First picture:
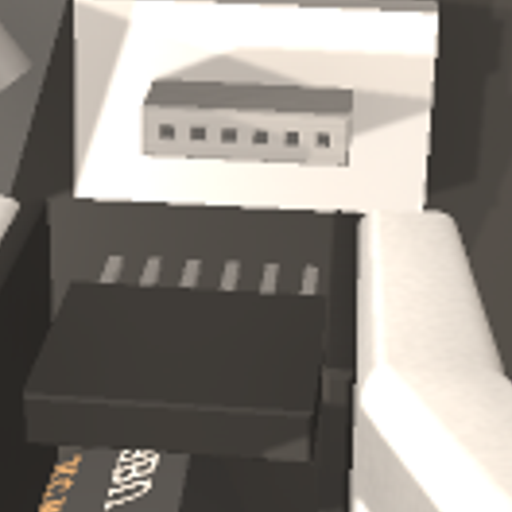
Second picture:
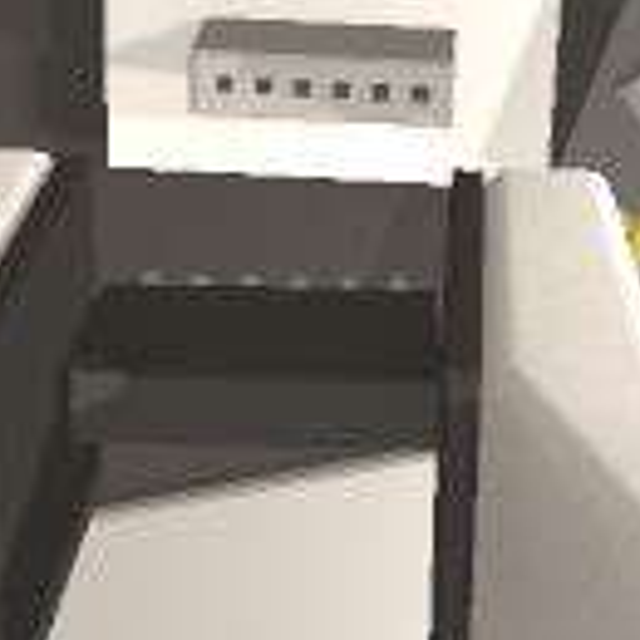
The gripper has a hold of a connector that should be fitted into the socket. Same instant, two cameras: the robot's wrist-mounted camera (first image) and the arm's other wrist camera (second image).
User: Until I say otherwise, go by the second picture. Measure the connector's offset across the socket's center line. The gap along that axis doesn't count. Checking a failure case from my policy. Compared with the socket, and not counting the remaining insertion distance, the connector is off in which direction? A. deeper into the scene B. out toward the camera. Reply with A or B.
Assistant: A
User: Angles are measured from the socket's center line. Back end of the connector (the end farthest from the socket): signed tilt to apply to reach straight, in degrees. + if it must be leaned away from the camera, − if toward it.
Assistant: 6.5°
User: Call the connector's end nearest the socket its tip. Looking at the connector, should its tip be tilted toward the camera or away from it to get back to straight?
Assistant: toward
